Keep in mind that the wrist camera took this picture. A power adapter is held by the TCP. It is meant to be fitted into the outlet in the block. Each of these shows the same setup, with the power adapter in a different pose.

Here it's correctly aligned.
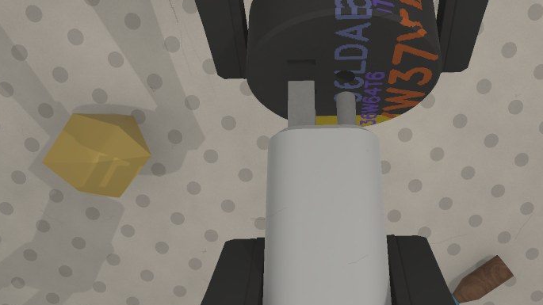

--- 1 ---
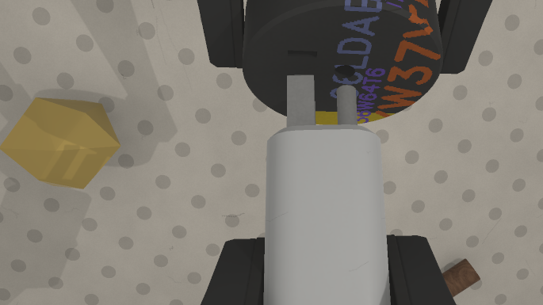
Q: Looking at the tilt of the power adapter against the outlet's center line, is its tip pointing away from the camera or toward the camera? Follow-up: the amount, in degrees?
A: Toward, 5°
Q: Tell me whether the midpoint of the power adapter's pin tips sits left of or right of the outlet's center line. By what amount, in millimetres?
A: Right, 0.2 mm
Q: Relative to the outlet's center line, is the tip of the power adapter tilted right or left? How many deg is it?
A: 0°
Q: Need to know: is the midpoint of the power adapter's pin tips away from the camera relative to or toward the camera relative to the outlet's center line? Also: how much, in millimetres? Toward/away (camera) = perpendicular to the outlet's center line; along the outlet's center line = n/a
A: 0.0 mm
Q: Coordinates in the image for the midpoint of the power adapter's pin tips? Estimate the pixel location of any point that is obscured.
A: [322, 88]

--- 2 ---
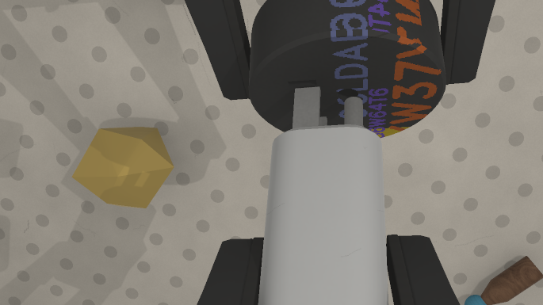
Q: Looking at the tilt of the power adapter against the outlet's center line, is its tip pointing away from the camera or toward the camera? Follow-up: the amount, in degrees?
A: Away, 5°
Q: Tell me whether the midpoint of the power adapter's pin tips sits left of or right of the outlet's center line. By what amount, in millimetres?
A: Right, 1.5 mm
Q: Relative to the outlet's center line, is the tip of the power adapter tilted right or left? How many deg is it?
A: Right, 2°
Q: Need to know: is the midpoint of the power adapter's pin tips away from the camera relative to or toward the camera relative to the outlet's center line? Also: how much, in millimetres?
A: Away, 1.5 mm
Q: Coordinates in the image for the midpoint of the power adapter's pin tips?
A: [331, 102]

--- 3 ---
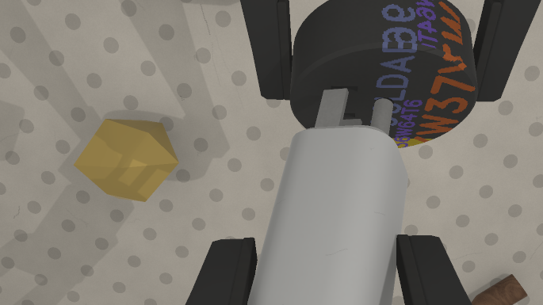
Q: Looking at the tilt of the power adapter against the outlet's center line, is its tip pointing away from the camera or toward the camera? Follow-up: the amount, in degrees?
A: Away, 4°
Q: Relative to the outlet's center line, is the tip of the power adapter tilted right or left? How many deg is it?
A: Right, 9°
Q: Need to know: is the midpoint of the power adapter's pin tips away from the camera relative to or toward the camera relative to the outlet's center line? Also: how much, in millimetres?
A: Toward, 4.8 mm
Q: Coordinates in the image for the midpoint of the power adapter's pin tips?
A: [362, 104]

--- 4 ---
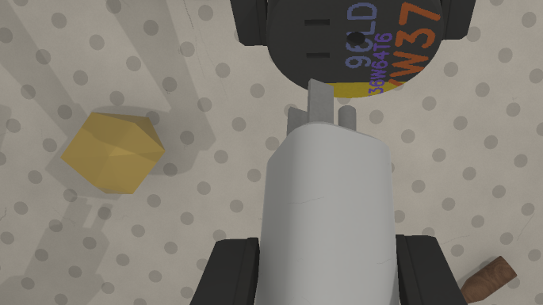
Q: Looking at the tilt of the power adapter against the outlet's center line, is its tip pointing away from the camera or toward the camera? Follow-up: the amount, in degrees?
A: 0°
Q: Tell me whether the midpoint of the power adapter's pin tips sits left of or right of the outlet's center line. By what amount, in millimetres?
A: Left, 2.7 mm
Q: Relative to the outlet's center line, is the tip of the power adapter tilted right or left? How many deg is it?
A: Right, 2°
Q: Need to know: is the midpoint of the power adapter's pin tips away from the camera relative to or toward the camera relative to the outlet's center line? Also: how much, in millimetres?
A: Toward, 0.8 mm
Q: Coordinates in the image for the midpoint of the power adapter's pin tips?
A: [327, 103]

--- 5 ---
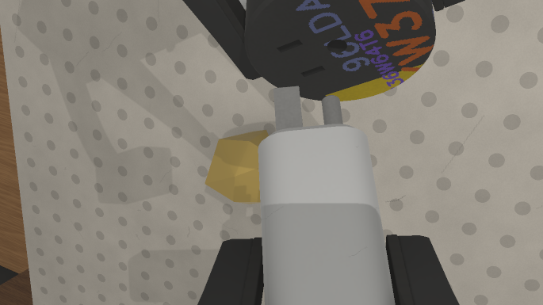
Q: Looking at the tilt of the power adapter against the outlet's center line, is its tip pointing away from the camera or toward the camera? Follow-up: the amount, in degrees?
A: Away, 4°
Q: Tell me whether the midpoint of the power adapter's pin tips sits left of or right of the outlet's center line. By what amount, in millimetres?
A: Left, 2.8 mm
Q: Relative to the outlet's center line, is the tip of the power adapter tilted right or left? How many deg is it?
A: Left, 4°
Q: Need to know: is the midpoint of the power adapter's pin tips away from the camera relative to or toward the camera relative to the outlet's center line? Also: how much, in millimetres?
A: Away, 0.2 mm
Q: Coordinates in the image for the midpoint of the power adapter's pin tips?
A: [308, 101]

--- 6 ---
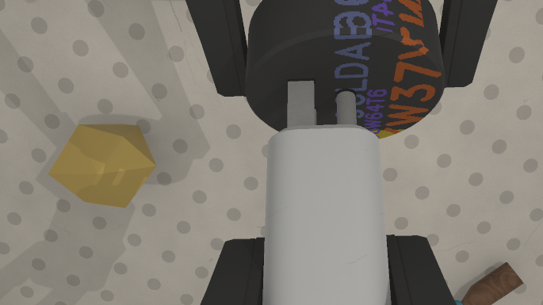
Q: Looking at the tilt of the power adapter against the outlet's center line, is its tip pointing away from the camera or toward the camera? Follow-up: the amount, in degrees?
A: 0°
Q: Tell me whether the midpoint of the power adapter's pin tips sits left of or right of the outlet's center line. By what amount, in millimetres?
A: 0.0 mm
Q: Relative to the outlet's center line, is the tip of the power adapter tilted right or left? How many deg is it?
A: 0°
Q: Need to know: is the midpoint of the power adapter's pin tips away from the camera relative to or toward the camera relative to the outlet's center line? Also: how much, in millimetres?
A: 0.0 mm
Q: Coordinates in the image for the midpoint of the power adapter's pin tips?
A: [322, 95]

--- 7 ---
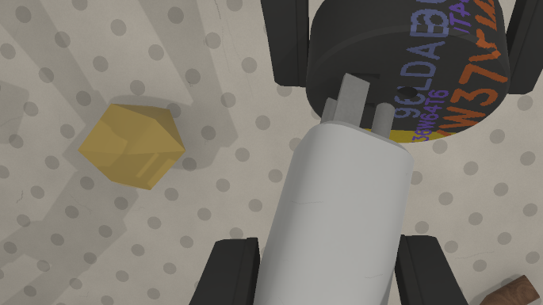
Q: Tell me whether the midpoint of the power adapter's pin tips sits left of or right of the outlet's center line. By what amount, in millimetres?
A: Left, 4.5 mm
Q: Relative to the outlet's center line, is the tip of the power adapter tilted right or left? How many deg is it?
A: Right, 10°
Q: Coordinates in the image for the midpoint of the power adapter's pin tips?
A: [365, 98]
